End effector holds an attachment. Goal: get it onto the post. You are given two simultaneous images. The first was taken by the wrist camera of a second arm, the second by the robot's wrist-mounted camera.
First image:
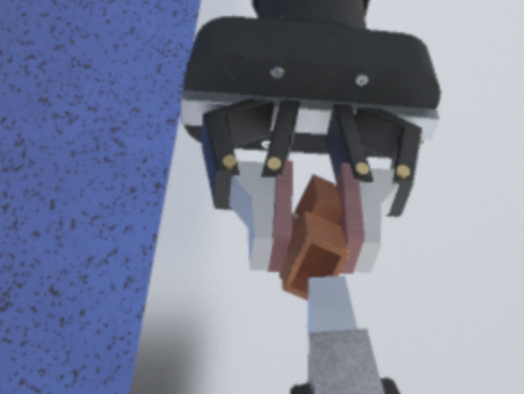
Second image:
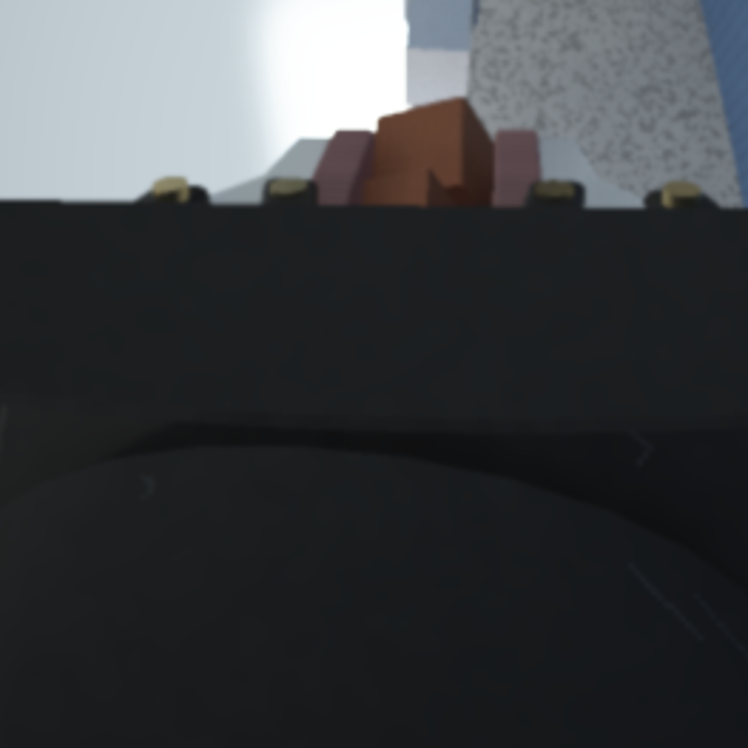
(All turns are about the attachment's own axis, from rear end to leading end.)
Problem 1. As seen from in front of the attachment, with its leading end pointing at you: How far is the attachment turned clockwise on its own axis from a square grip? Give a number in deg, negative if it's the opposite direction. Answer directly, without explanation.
21
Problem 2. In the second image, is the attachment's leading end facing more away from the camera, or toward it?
Away
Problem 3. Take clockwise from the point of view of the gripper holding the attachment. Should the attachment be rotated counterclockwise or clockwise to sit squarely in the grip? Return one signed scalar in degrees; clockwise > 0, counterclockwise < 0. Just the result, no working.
21
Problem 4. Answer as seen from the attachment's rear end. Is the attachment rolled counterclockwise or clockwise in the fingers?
Counterclockwise
